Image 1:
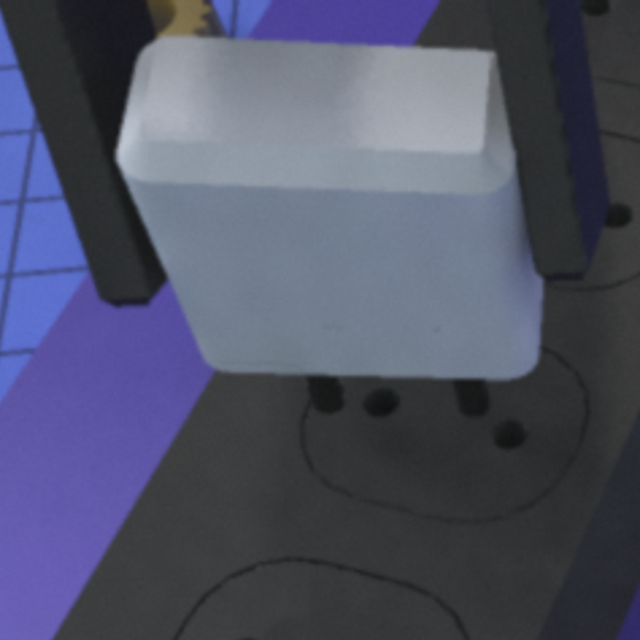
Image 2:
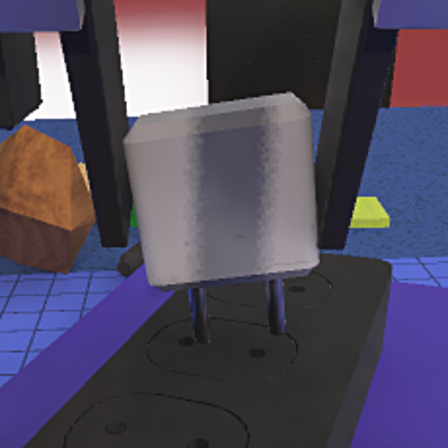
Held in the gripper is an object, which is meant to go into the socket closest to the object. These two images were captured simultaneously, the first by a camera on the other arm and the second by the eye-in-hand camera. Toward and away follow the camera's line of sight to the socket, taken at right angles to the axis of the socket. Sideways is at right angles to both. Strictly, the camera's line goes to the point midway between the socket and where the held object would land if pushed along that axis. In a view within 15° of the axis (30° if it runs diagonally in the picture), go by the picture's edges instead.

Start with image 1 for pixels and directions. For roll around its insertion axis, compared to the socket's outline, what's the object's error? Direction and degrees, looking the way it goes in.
Counterclockwise 19°
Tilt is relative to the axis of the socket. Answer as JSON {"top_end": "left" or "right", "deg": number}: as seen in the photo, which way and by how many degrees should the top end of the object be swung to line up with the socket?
{"top_end": "left", "deg": 5}
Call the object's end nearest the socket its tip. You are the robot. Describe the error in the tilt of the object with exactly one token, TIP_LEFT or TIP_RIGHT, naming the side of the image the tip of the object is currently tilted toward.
TIP_LEFT
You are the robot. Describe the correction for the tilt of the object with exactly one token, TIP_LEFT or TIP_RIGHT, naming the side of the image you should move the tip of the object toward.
TIP_RIGHT
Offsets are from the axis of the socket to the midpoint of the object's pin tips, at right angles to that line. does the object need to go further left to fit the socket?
no
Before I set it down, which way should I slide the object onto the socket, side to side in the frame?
Right
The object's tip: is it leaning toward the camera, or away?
away
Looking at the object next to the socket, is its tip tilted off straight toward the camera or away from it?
Its tip is tilted off away from the camera.
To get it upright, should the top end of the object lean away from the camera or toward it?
away
